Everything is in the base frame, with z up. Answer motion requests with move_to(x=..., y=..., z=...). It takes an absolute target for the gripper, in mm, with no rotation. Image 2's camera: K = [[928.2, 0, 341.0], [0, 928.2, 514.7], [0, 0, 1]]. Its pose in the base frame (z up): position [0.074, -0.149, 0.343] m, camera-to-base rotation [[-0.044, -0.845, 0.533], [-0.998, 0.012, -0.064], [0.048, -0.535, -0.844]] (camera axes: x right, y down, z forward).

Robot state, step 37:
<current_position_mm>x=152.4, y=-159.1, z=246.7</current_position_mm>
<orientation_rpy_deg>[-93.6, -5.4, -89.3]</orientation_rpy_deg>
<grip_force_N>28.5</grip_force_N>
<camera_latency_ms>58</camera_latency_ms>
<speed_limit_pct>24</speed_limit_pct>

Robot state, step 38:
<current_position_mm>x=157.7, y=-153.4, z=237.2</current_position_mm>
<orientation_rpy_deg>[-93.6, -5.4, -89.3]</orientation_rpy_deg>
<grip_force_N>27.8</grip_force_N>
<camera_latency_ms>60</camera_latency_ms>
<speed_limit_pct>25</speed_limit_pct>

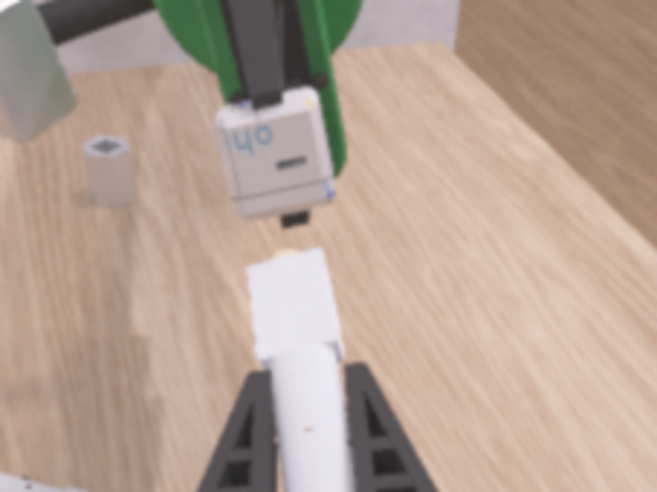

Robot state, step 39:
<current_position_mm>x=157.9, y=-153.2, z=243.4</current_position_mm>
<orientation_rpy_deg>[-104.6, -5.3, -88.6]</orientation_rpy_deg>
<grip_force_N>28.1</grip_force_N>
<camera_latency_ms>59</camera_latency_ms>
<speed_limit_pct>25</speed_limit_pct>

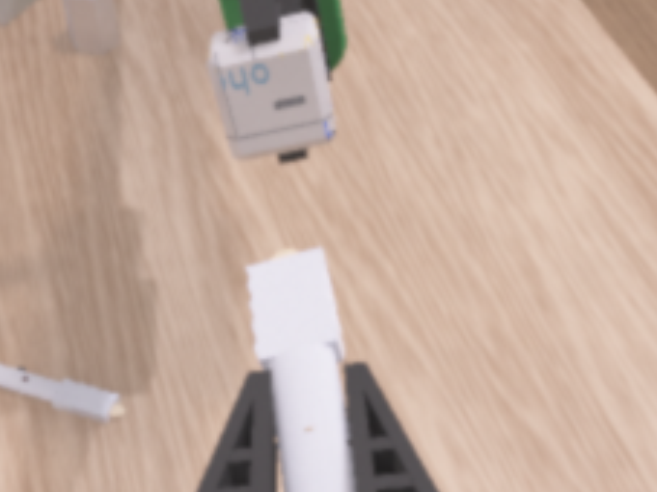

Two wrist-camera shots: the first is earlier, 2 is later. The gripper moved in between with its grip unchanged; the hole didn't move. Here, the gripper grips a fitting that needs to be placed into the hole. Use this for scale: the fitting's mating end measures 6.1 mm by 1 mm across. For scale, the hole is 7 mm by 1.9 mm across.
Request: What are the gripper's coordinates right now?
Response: x=157.9, y=-153.2, z=243.4
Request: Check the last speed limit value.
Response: 25%
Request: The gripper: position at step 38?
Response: x=157.7, y=-153.4, z=237.2
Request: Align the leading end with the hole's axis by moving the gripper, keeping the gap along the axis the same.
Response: move_to(x=158.0, y=-154.8, z=243.7)
